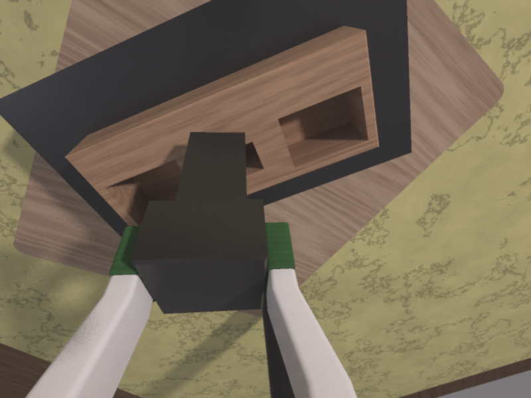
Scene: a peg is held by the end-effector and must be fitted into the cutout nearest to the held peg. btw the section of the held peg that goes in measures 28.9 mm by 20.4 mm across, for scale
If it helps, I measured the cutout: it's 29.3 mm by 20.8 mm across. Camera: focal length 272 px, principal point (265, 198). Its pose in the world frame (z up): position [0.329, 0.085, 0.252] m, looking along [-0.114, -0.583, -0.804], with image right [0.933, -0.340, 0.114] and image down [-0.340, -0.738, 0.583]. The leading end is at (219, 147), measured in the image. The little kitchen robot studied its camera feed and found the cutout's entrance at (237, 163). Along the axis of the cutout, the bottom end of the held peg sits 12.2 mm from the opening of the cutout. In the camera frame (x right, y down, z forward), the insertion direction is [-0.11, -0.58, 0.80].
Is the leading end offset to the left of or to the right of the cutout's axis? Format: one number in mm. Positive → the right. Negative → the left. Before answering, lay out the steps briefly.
Leading end at (219, 147), cutout at (237, 163)
Gap along the axis ≈ 12.2 mm
Pushed straight in, it lands at (219, 139)
Its miss has a component of 16.9 px to the left
Scale that way ≈ 1.64 px/mm
Offset = 16.9 / 1.64 = 10.3 mm
Final answer: -10.3
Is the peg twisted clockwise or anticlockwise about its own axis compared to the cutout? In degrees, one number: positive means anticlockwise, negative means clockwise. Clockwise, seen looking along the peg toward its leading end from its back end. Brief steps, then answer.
Across its leading end, its midline runs from (193, 148) to (245, 147)
Matched to the cutout, that would run from (196, 155) to (243, 139)
So it's rolled about 22° clockwise
Final answer: -22
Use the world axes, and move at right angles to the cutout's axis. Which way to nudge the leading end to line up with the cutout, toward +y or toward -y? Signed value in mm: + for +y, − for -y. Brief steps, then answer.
Move to the right ≈ 10.3 mm, along [0.91, -0.41, 0.00]
Move away from the viewer ≈ 16.7 mm, along [-0.41, -0.91, 0.00]
y: 10.3 × -0.41 + 16.7 × -0.91 = -19.4 mm
Final answer: -19.4
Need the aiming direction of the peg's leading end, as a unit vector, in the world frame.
[0.11, 0.16, -0.98]
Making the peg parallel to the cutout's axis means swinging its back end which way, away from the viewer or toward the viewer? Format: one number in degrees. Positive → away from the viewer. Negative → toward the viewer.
-11
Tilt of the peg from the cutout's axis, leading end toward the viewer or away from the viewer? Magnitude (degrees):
11 degrees toward
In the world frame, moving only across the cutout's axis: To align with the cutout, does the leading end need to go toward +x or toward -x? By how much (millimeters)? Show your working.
Move to the right ≈ 10.3 mm, along [0.91, -0.41, 0.00]
Move away from the viewer ≈ 16.7 mm, along [-0.41, -0.91, 0.00]
x: 10.3 × 0.91 + 16.7 × -0.41 = 2.5 mm
Final answer: 2.5 mm +x
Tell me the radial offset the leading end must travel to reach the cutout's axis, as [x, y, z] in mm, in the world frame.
[2.7, -19.4, 0.0]
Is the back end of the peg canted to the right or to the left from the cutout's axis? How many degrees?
2 degrees left
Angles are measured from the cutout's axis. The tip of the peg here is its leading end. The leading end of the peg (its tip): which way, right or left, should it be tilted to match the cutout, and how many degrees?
Left, 2°
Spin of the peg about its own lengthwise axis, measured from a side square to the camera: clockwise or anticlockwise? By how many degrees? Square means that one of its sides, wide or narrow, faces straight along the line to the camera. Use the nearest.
8 degrees anticlockwise
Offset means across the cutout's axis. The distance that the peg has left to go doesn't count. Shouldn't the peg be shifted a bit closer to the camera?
No
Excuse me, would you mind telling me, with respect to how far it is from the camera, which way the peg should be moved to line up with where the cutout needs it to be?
Farther from the camera
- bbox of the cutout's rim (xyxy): [208, 141, 264, 184]
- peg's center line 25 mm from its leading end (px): (216, 178)
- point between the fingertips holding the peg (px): (211, 241)
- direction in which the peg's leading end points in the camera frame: [-0.07, -0.73, 0.68]
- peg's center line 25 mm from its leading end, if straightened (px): (218, 170)
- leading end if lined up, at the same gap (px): (237, 173)
